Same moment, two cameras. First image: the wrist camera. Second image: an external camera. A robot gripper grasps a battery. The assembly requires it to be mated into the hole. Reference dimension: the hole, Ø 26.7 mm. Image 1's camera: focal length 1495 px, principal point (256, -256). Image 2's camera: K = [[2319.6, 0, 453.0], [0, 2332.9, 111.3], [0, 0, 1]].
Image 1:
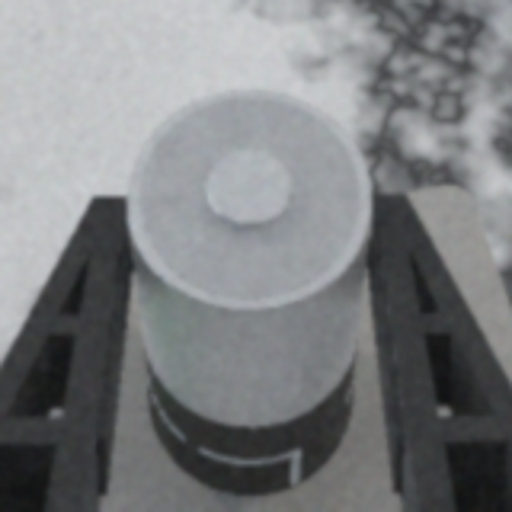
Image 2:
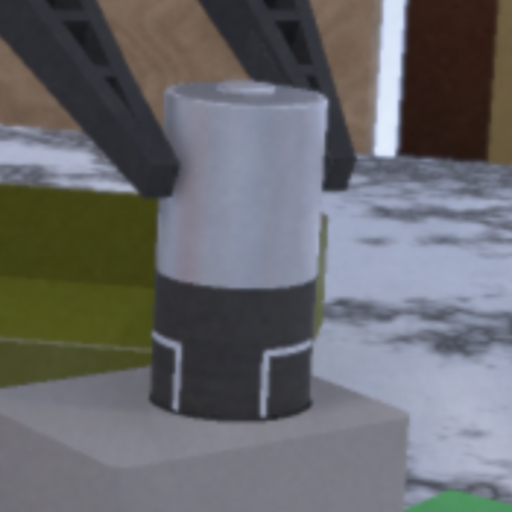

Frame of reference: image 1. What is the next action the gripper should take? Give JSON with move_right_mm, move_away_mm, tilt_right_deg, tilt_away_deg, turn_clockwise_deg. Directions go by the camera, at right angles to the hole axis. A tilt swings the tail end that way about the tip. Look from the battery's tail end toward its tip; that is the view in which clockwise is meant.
{"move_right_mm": 0.0, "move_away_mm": 0.3, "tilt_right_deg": 0, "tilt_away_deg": 0, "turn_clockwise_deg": 0}
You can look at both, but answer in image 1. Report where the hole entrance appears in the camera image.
(250, 387)
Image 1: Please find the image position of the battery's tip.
(251, 389)
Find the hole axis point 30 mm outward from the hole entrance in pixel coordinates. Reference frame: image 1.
(250, 278)
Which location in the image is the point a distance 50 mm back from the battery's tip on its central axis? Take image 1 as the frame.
(249, 192)
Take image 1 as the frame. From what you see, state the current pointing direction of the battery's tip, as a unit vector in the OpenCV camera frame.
[0.00, 0.72, 0.69]
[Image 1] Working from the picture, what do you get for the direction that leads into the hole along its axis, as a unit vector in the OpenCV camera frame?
[0.00, 0.72, 0.69]
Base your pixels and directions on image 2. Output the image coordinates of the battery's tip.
(229, 397)
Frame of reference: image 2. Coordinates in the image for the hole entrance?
(230, 399)
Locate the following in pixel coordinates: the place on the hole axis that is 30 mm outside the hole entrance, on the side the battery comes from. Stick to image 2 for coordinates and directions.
(240, 217)
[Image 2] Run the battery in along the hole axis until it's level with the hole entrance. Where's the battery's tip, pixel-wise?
(229, 398)
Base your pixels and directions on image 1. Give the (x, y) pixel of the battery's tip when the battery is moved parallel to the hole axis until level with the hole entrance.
(251, 390)
